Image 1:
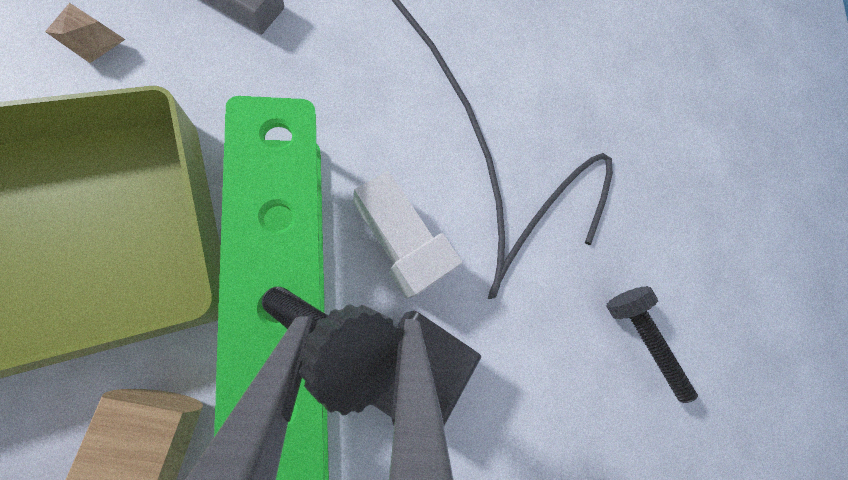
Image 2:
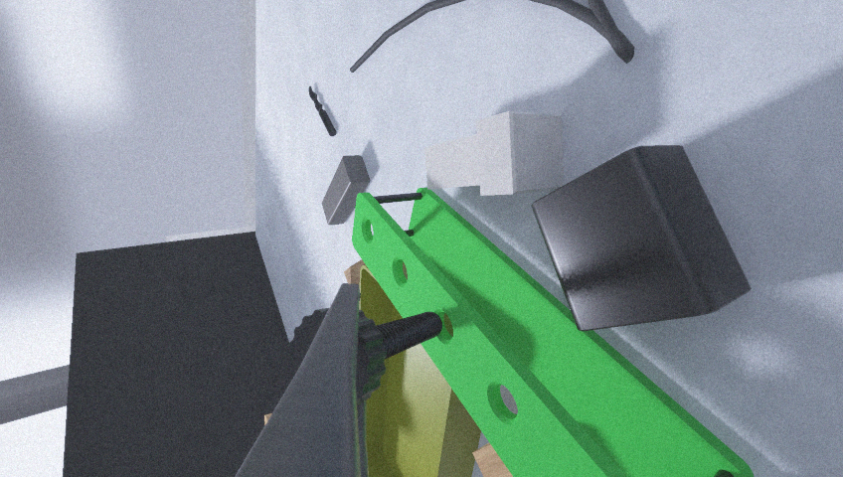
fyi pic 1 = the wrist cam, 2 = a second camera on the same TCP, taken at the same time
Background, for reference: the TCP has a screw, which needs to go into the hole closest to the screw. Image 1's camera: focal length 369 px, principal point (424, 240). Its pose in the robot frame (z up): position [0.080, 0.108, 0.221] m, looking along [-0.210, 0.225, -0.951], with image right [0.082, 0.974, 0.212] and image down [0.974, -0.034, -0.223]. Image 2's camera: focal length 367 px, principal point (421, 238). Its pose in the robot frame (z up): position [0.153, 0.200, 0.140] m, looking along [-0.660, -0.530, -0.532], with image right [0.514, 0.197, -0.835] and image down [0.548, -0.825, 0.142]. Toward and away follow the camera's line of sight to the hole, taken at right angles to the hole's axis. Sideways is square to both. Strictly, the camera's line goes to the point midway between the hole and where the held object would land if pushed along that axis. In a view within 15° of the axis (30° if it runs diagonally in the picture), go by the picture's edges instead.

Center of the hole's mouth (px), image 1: (276, 307)
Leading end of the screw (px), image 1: (275, 299)
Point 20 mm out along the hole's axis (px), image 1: (268, 304)
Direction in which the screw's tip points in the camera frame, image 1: [-0.64, -0.12, 0.76]
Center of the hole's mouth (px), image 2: (442, 326)
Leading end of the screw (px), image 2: (431, 324)
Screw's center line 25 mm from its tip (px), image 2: (404, 333)
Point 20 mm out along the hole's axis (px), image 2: (404, 339)
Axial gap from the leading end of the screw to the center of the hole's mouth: 4 mm
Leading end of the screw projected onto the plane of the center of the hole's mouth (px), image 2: (438, 321)
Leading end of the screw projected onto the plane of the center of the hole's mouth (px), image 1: (277, 300)
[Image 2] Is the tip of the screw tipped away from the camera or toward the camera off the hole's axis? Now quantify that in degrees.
Away, 33.9 degrees
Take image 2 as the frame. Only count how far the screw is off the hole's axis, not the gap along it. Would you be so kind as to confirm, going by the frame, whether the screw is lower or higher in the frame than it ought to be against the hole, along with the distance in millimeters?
Higher, 3 mm
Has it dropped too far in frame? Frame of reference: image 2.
No
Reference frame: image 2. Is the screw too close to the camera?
No.
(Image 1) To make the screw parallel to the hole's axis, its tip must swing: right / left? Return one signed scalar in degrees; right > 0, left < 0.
28.2
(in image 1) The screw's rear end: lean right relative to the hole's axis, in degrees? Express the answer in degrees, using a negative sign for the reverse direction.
28.2
